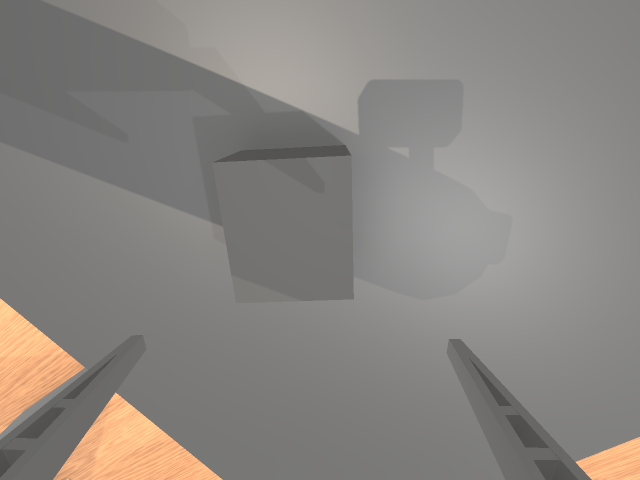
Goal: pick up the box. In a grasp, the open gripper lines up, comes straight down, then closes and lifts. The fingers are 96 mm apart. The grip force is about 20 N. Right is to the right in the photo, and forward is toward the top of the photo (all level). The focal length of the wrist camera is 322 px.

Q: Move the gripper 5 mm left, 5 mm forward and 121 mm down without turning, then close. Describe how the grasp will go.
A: It's held firmly, and lifts cleanly.

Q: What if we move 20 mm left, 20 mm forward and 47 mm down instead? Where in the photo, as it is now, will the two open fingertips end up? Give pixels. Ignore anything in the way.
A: (146, 233) and (368, 234)

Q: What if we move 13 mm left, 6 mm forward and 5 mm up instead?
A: (87, 335) and (410, 339)

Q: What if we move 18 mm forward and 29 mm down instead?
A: (174, 254) and (426, 256)

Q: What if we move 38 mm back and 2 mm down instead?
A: (168, 422) and (430, 427)

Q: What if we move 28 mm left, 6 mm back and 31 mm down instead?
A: (121, 303) and (351, 305)

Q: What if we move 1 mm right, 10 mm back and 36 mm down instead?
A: (196, 307) and (418, 309)

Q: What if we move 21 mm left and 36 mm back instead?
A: (106, 422) and (373, 426)
